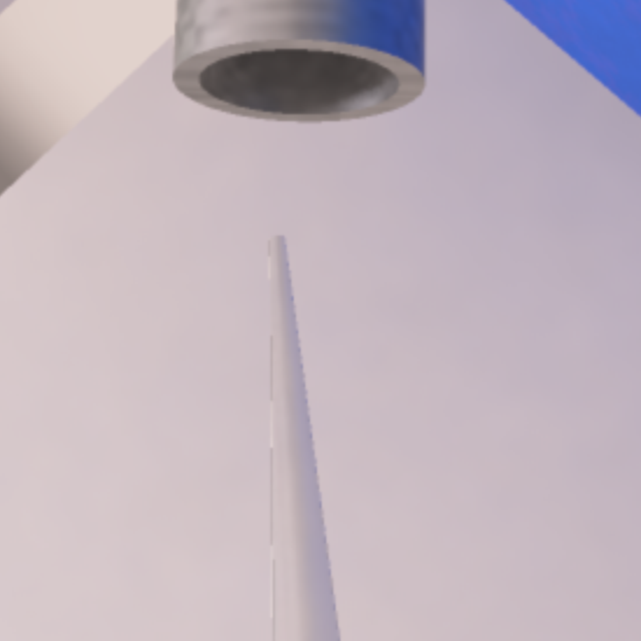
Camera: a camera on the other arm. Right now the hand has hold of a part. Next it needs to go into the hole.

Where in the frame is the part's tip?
(277, 238)
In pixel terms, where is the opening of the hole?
(299, 83)
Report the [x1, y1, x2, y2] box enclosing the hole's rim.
[198, 49, 398, 114]
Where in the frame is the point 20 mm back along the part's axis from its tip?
(299, 543)
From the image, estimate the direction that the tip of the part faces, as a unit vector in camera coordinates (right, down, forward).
[-0.10, -0.90, 0.43]
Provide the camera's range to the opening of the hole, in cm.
10.3 cm
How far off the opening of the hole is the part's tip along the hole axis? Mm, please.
6.4 mm
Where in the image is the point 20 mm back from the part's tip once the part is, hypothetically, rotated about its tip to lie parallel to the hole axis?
(268, 551)
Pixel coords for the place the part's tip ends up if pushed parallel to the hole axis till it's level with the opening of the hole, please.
(280, 145)
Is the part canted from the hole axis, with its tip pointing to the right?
no
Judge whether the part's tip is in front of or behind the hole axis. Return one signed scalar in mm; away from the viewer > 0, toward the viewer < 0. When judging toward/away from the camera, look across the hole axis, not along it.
12.8
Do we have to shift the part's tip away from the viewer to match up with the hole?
no
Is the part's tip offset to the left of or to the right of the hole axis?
left
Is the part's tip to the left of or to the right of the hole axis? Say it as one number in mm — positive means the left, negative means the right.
1.1
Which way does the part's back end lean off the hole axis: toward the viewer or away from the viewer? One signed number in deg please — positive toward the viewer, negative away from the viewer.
9
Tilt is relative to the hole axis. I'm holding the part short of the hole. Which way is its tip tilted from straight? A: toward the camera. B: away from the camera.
B
